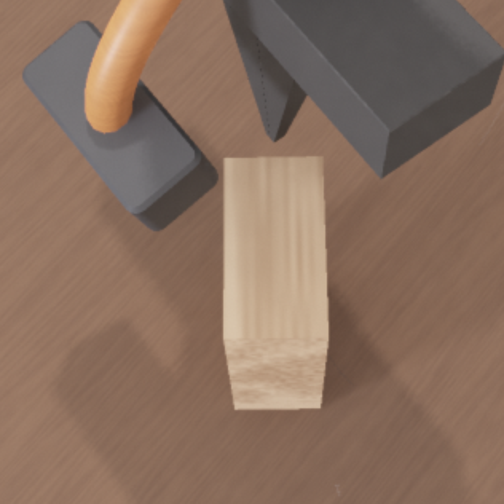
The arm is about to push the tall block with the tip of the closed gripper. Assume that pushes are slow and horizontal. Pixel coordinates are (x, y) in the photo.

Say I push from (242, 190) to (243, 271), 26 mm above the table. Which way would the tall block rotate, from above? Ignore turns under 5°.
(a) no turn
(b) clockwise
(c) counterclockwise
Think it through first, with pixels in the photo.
In the photo, it goes mostly down.
The center of mass is at (275, 291). Projected to the push's height, it's at (276, 308).
The push's line passes left of the center of mass.
Pushing down, left of the center of mass, turns it counterclockwise.
Answer: c
